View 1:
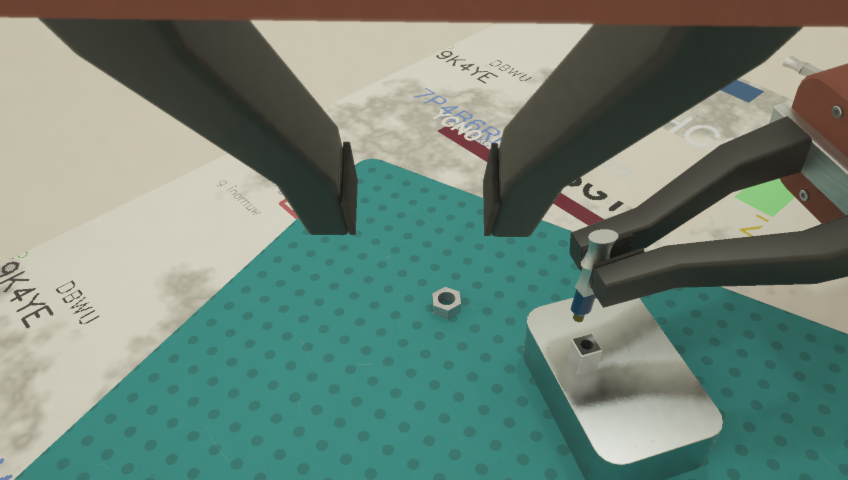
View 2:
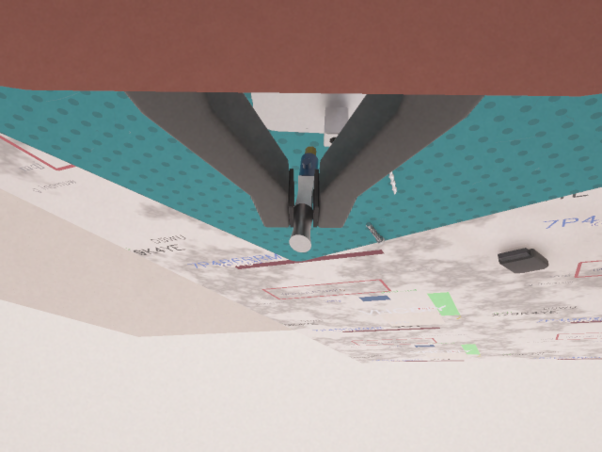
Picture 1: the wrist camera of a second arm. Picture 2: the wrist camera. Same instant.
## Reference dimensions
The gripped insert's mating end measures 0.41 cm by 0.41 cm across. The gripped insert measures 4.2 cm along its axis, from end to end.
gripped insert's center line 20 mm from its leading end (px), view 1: x=589, y=281
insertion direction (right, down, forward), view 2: [0.05, -0.91, 0.41]
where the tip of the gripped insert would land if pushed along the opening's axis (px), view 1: x=576, y=326
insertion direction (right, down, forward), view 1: [0.02, 0.72, 0.70]
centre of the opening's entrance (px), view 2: x=335, y=140

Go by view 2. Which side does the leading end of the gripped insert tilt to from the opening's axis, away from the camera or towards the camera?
away

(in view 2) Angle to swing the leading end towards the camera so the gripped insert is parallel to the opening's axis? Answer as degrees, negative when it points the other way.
7
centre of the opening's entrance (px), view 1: x=586, y=344
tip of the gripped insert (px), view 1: x=578, y=318
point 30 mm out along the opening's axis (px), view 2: x=334, y=209
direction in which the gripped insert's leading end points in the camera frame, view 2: [0.09, -0.85, 0.52]
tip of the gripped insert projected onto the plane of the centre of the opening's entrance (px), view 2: x=311, y=139

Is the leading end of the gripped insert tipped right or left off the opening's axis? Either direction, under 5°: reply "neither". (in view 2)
neither

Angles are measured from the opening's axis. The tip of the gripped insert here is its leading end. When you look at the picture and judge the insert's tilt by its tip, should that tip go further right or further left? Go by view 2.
The tip should go further left.

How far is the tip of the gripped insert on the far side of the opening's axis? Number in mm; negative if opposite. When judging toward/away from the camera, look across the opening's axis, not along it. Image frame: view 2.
-0.4
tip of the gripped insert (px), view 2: x=310, y=149

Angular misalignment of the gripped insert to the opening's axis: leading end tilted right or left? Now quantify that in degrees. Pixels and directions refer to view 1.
4° left

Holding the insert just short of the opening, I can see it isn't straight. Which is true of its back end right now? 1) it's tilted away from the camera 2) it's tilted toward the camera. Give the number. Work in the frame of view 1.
1

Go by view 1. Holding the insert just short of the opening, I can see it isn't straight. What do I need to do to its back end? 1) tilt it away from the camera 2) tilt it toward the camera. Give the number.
2
